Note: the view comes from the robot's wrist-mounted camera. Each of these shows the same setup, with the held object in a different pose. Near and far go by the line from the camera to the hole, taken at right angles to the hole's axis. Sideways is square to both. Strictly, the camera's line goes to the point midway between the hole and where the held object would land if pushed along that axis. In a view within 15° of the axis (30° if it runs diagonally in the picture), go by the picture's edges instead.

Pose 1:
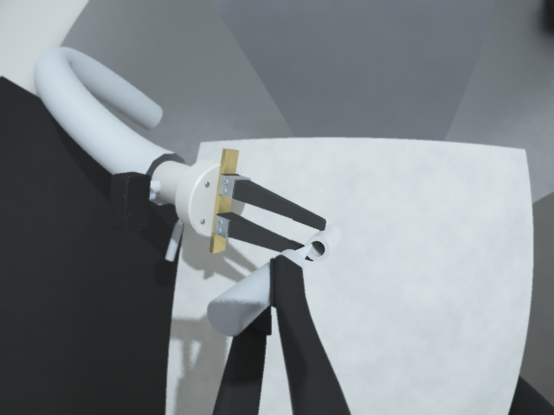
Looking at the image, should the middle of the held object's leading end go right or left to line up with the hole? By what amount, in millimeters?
Right, 3 mm
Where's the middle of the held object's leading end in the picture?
(311, 245)
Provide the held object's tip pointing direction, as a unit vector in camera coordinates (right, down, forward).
[0.41, -0.16, 0.90]

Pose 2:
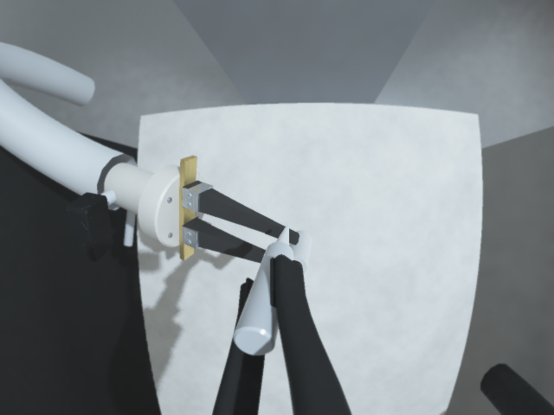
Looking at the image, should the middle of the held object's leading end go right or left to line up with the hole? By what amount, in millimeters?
Right, 12 mm
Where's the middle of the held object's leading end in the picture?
(287, 226)
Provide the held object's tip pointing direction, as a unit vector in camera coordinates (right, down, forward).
[0.15, -0.37, 0.92]

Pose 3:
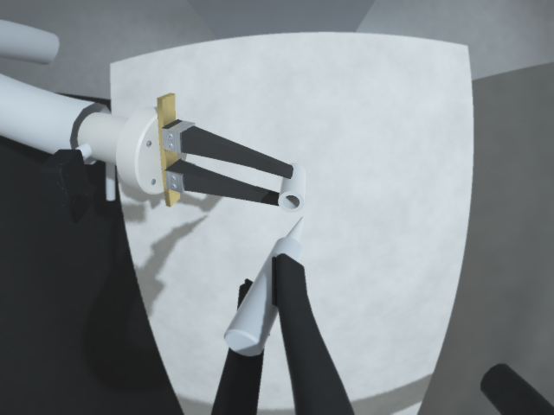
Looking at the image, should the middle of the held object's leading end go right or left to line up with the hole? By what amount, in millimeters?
Left, 8 mm
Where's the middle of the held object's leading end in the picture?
(302, 218)
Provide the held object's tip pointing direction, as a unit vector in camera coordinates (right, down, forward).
[0.29, -0.44, 0.85]

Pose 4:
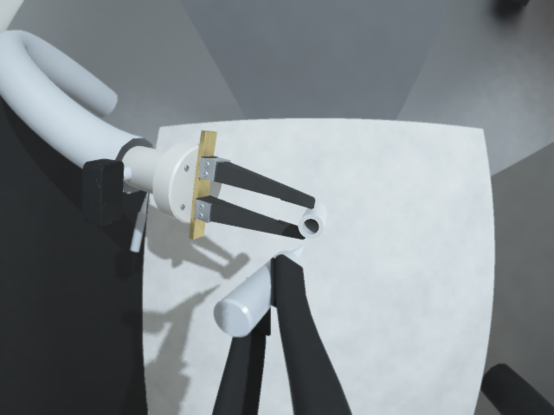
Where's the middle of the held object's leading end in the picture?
(302, 247)
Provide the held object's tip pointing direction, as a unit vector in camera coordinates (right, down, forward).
[0.32, -0.14, 0.94]

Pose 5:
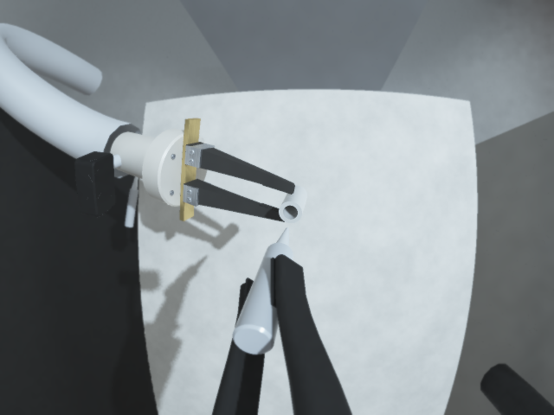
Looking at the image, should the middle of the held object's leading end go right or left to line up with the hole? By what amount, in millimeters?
Left, 2 mm
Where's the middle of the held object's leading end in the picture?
(287, 228)
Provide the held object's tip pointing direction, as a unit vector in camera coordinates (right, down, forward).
[0.15, -0.35, 0.93]

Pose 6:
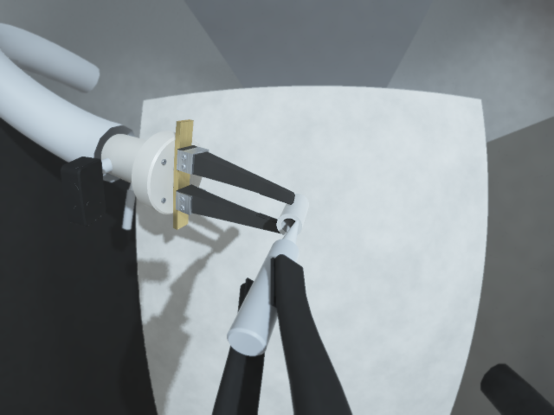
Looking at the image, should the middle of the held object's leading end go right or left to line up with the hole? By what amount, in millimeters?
Left, 4 mm
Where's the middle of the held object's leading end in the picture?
(297, 221)
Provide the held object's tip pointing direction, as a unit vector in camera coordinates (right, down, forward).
[0.24, -0.41, 0.88]

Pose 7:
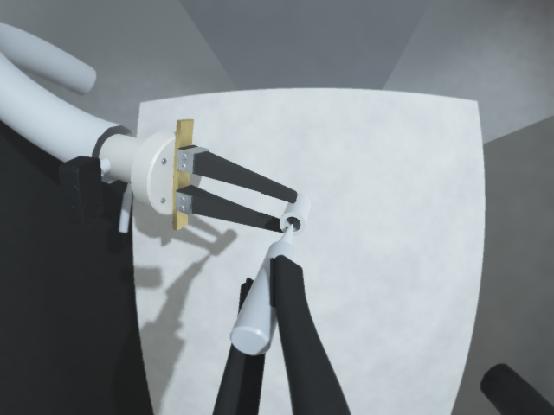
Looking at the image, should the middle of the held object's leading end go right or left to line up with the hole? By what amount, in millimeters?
0 mm
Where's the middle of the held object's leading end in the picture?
(291, 225)
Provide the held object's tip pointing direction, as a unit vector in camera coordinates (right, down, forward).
[0.19, -0.38, 0.91]

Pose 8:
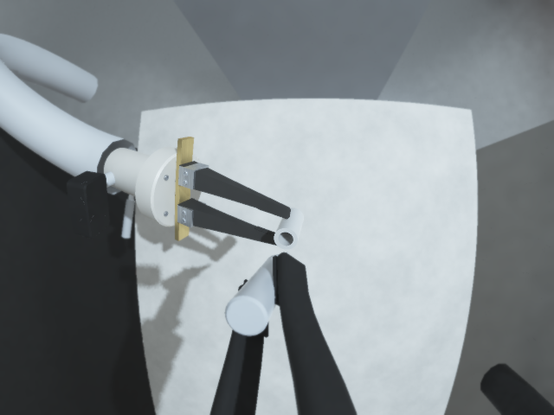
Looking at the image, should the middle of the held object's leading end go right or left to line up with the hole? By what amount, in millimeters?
Left, 4 mm
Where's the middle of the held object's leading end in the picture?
(287, 253)
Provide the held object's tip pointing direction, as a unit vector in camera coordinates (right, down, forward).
[0.17, -0.08, 0.98]
